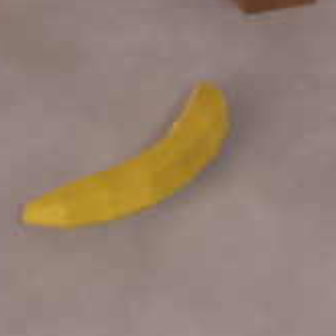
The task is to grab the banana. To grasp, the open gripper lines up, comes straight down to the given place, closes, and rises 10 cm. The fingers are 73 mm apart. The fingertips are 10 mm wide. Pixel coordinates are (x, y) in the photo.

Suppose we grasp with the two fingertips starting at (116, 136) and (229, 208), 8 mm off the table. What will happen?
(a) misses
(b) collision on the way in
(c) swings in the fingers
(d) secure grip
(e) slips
d
